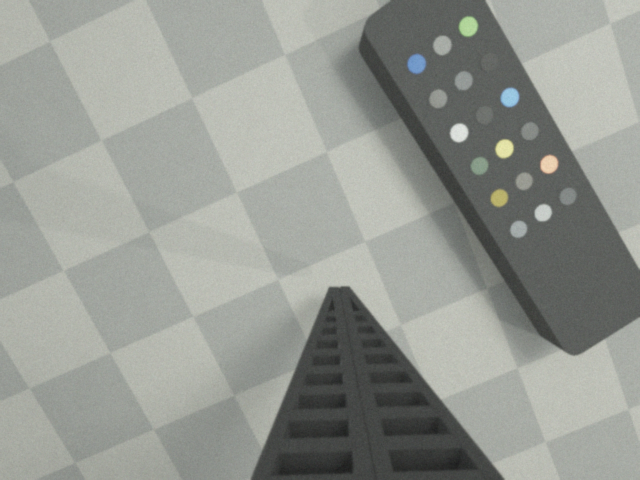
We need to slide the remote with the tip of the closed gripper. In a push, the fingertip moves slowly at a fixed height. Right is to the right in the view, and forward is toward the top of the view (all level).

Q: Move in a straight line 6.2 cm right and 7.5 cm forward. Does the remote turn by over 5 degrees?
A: Yes
